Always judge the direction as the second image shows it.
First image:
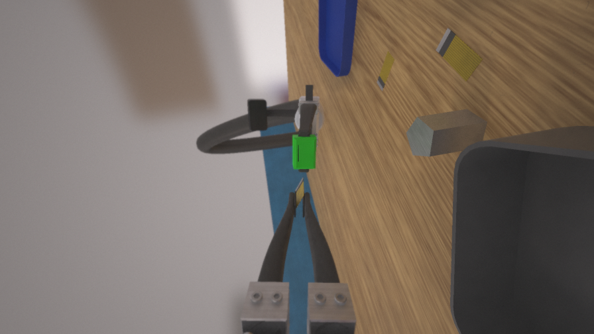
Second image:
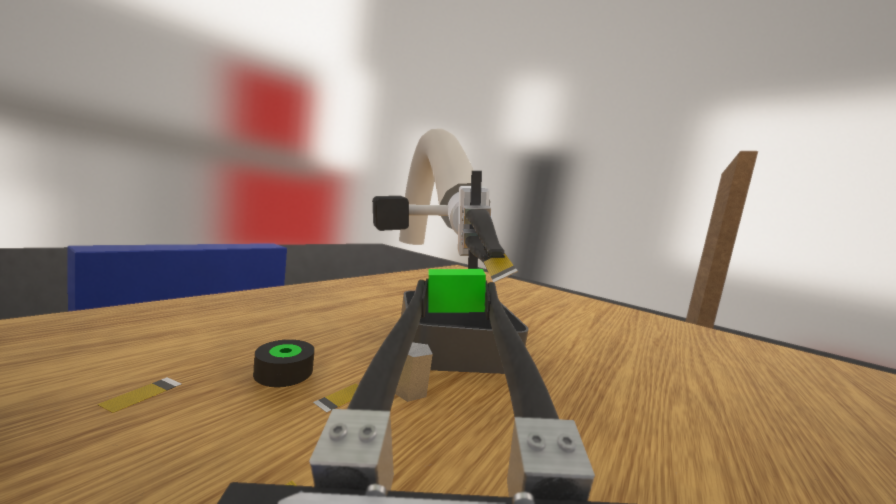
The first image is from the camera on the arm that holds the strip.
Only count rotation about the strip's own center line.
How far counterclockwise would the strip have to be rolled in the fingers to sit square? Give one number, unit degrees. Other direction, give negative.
-28

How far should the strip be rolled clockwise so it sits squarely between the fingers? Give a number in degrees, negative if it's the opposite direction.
28
